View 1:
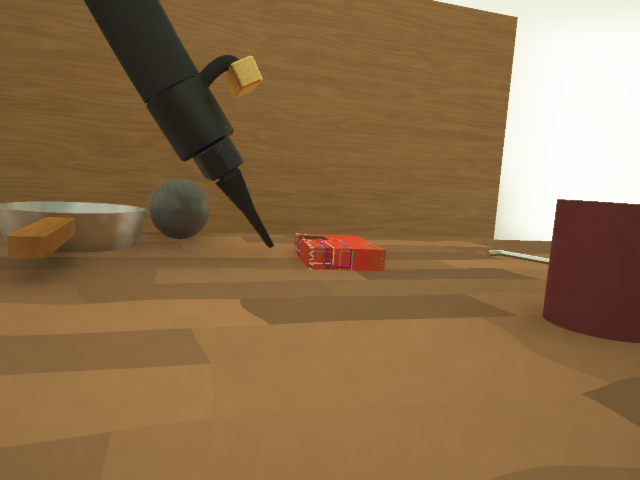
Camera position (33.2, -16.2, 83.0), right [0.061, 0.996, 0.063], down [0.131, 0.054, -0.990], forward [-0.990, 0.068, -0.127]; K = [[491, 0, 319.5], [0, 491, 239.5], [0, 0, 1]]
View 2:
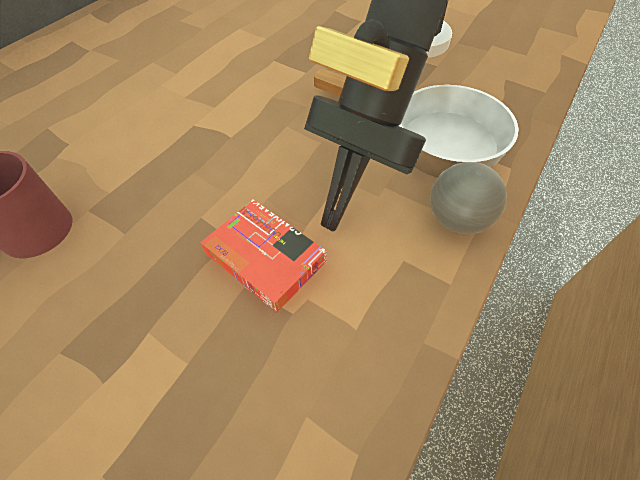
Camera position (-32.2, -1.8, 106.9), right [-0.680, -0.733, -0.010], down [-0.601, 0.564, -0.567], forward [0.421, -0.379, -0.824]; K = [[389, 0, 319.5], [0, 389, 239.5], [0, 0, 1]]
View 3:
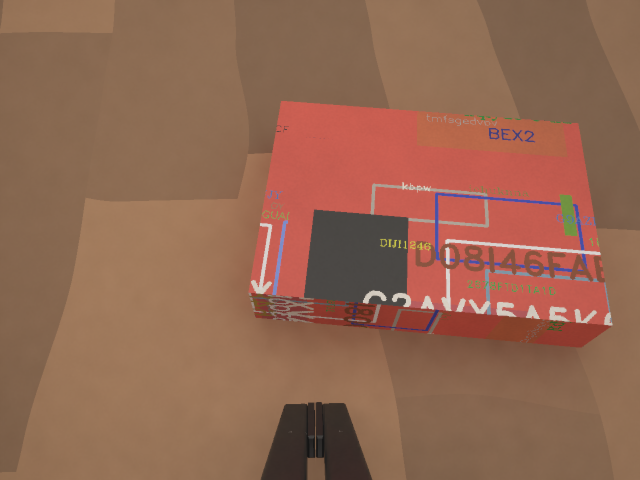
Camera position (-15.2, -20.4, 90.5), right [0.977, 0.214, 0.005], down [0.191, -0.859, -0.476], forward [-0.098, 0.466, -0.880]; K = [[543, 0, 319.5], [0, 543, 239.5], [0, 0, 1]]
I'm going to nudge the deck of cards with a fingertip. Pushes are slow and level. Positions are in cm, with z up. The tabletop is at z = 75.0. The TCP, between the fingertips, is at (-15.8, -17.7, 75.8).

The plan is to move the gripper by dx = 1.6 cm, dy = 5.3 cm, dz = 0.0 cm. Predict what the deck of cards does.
It slides along with almost no turn.

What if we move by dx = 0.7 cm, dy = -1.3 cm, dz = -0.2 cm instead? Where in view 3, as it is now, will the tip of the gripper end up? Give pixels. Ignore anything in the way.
(329, 471)
